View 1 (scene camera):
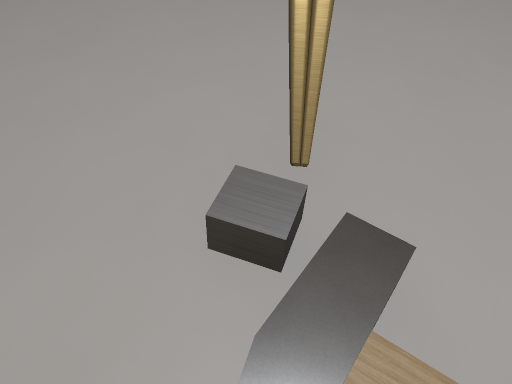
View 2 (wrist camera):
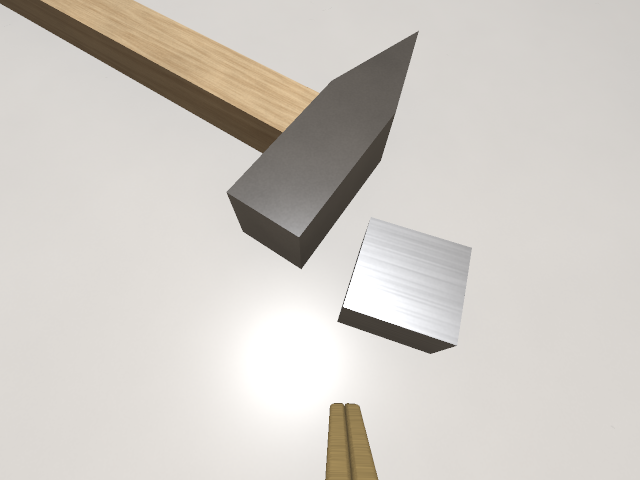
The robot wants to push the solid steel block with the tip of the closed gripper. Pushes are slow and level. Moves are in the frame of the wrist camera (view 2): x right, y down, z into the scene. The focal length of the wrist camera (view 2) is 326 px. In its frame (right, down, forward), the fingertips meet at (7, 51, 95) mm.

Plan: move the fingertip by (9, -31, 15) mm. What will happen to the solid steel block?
It slides, and turns clockwise by about 20° (seen from above).
